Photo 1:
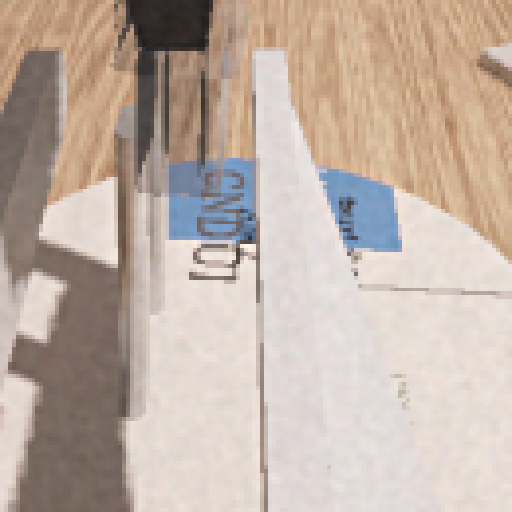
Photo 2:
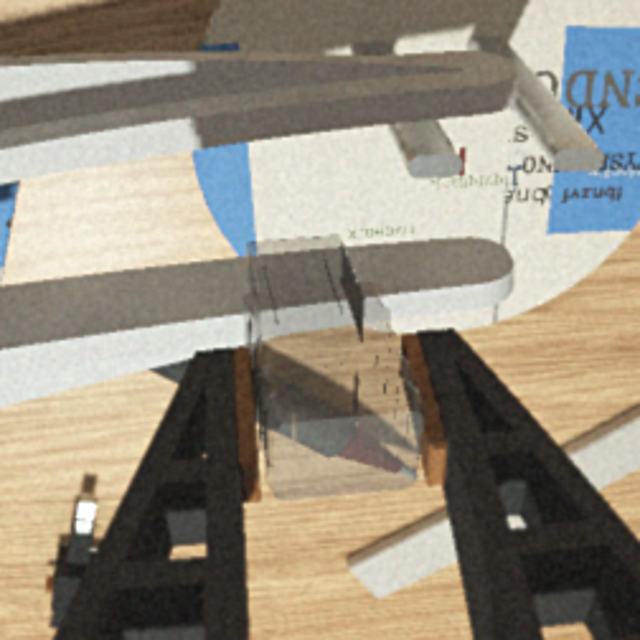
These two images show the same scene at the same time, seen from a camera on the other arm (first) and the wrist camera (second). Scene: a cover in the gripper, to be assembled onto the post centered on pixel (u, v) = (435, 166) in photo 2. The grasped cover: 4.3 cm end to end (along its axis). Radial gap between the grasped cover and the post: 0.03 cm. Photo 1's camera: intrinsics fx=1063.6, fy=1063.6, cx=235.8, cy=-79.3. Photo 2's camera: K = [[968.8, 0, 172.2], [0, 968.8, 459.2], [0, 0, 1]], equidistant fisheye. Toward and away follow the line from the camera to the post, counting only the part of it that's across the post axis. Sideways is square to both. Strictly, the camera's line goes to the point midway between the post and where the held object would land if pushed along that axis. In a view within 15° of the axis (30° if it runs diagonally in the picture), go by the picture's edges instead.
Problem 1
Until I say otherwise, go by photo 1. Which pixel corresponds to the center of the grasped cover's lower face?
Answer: (184, 163)
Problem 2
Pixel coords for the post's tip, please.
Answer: (131, 120)
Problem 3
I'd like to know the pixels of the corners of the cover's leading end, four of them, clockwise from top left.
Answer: (155, 131), (229, 136), (216, 200), (134, 194)
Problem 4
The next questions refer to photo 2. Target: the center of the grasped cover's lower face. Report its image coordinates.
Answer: (294, 263)
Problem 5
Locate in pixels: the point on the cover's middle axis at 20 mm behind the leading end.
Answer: (316, 342)
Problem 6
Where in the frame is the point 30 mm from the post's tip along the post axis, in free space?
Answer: (488, 270)
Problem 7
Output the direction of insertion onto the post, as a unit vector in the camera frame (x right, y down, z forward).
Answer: [-0.02, -0.70, 0.72]
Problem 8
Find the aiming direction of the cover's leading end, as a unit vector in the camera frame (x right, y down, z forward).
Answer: [-0.05, -0.69, 0.72]
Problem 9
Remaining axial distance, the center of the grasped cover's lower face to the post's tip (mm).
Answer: 9 mm
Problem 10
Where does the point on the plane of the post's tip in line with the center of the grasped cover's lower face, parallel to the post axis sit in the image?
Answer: (287, 233)
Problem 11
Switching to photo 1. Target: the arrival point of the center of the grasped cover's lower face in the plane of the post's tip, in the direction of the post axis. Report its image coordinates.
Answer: (183, 225)
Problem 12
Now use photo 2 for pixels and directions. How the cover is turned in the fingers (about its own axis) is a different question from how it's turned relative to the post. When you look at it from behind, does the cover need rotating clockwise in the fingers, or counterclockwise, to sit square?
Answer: counterclockwise
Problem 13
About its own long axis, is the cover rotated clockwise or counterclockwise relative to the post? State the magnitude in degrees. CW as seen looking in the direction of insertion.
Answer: 2° clockwise
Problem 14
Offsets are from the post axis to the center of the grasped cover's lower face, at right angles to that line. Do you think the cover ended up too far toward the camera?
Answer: No
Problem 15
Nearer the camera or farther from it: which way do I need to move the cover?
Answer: Nearer the camera.
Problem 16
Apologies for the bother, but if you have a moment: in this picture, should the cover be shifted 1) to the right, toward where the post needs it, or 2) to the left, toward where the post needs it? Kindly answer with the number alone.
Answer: 1
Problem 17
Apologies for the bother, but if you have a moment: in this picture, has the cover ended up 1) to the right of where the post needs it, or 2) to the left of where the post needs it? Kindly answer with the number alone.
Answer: 2
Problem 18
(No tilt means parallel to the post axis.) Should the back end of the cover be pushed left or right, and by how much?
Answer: Left, 2°
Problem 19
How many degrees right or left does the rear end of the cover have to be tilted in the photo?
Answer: 2° left.
